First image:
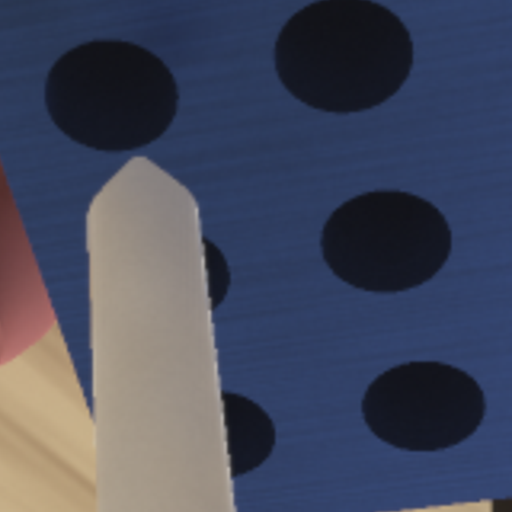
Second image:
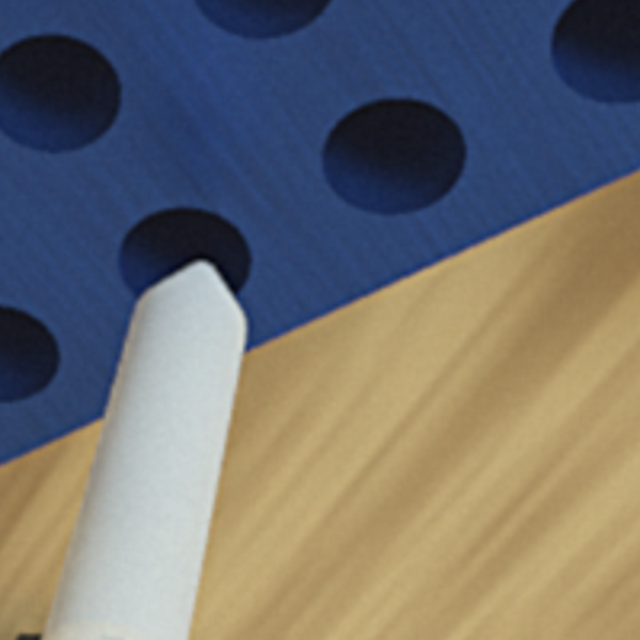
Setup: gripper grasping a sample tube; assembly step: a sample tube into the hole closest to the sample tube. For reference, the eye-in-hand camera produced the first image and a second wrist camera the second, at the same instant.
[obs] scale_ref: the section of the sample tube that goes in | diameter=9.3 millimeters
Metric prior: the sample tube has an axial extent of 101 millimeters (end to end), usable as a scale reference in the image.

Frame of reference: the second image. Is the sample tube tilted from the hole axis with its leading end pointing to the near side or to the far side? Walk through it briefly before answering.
Leading end at (201, 274)
30 mm back along its center line: (151, 486)
If it were straight, that would be at (195, 513)
The difference has a component of 21.8 px to the near side
At about 10.02 px/mm, that's 21.8 / 10.02 = 2.2 mm
Its back end leans asin(2.2 / 30) = 4° that way, so its leading end points to the far side
=> Far side
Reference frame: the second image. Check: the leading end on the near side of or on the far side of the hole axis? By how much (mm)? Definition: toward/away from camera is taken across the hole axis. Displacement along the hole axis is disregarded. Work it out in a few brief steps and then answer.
The second image: leading end at (201, 274), hole at (184, 261)
The first image: leading end at (139, 168), hole at (111, 96)
Let g be the gap along the axis, d the offset away from the second image's camera, and s the offset to the right in the second image
s ≈ 1.5 mm
In the second image it looks 1.1 mm out along the axis: 0.58 g + 0.81 d - 0.01 s = 1.1
In the first image it looks 3.3 mm across the axis (right is positive): -0.98 d - 0.22 s = 3.3
Solving: g = 7.1 mm, d = -3.7 mm
=> Near side, 3.7 mm
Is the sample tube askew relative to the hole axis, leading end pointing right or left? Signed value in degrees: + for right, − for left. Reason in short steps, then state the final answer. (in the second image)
Leading end at (201, 274)
30 mm back along its center line: (151, 486)
If it were straight, that would be at (195, 513)
The difference has a component of 44.5 px left
At about 13.74 px/mm, that's 44.5 / 13.74 = 3.2 mm
Its back end leans asin(3.2 / 30) = 6° that way, so its leading end points right
=> 6
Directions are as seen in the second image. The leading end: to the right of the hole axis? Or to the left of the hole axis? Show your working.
Leading end at (201, 274), hole at (184, 261)
Gap along the axis ≈ 7.0 mm
Pushed straight in, it lands at (202, 228)
Its miss has a component of 17.2 px right
Scale that way ≈ 11.32 px/mm
Offset = 17.2 / 11.32 = 1.5 mm
=> Right
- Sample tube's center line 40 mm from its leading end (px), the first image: (162, 467)
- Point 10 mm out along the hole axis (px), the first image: (102, 162)
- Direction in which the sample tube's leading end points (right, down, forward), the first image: [-0.01, -0.52, 0.86]
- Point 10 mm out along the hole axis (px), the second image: (181, 329)
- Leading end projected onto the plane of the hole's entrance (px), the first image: (144, 122)
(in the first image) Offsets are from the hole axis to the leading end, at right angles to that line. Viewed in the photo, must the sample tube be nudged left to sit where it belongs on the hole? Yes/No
Yes
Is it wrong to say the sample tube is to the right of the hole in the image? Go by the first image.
No
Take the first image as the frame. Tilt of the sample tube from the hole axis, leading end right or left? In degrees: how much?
Left, 6°
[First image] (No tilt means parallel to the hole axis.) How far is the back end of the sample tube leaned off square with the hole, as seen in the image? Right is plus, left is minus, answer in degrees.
6°
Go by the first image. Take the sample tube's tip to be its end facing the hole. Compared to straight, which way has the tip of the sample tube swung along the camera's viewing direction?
Away from the camera
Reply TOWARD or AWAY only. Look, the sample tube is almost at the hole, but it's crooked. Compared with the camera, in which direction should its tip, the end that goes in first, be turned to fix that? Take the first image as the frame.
TOWARD
